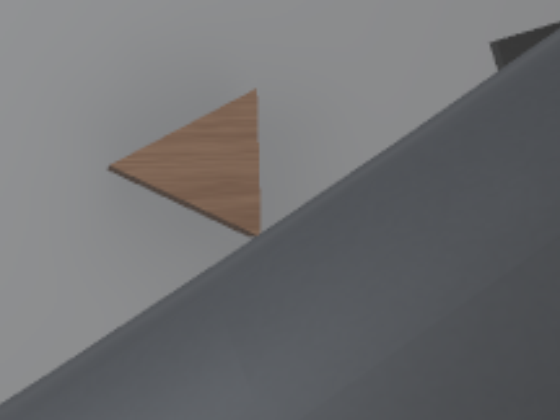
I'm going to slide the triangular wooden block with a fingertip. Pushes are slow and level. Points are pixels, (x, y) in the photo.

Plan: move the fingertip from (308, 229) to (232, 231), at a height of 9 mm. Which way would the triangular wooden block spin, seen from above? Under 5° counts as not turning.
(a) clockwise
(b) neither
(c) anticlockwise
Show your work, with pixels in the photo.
In the photo, it goes mostly left.
The center of mass is at (205, 165).
The push's line passes below the center of mass.
Pushing left, below the center of mass, turns it clockwise.
Answer: a
